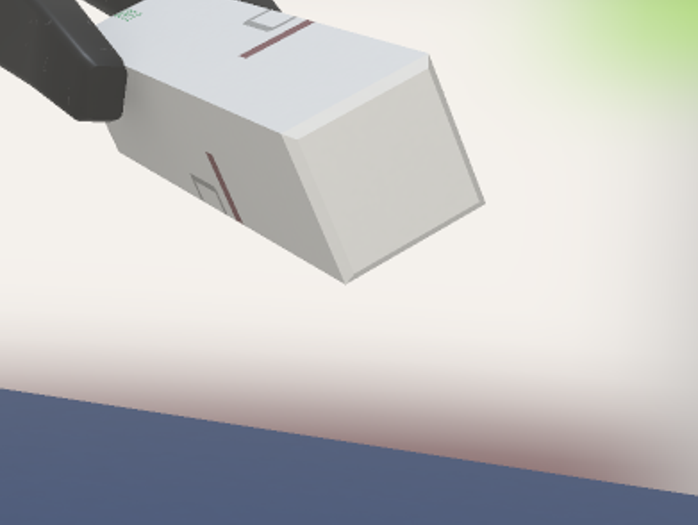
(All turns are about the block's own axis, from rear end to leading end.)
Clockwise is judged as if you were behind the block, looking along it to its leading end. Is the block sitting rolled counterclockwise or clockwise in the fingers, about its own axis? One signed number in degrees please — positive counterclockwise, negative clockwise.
-29.9
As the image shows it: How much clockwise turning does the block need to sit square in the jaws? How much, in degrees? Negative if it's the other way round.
29.9
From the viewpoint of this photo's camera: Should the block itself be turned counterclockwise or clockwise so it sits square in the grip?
clockwise
